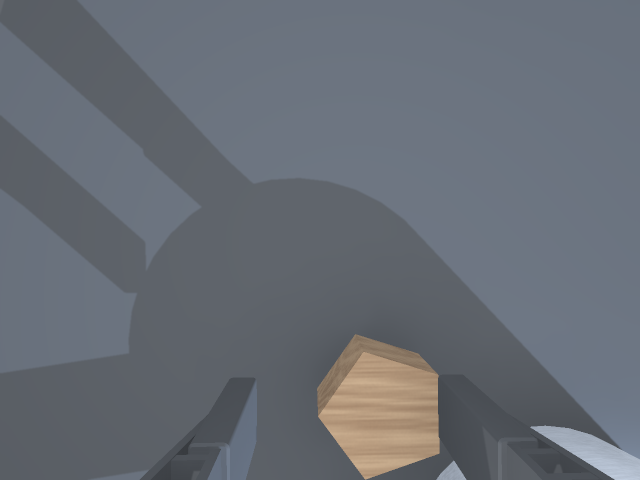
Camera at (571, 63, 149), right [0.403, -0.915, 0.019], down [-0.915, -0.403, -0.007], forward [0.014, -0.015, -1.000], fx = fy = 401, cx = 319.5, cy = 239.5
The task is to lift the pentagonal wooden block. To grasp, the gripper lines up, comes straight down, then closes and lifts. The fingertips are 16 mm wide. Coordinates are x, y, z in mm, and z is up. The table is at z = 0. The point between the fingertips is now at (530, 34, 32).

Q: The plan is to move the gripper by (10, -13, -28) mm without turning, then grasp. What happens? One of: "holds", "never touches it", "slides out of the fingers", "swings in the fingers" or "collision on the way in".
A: holds
